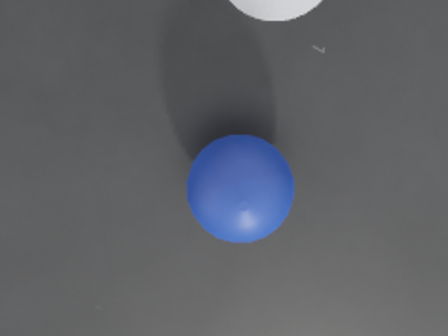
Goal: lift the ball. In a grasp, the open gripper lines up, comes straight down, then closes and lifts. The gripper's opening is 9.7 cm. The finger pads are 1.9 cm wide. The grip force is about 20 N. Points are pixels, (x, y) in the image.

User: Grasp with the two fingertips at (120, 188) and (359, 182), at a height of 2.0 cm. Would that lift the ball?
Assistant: Yes
